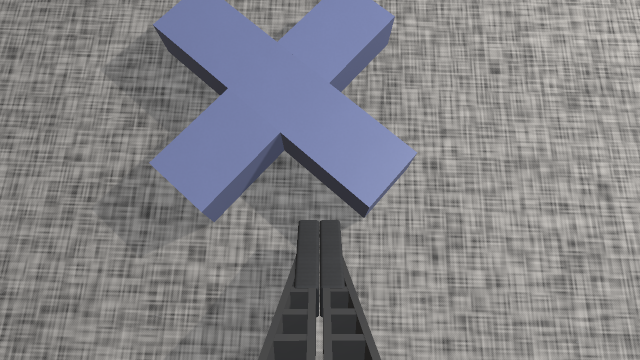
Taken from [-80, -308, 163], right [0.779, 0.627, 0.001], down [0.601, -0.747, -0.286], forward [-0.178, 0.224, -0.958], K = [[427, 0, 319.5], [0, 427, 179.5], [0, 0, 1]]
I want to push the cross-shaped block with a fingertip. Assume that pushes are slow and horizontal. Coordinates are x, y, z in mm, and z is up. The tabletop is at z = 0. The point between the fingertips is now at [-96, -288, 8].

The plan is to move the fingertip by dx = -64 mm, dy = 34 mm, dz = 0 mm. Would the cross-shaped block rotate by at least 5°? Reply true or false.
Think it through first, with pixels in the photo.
The push goes from [319, 234] to [249, 71].
In the photo, it goes mostly up.
The center of mass is at [280, 97].
The push's line passes left of the center of mass.
Pushing up, left of the center of mass, turns it clockwise.
Answer: true
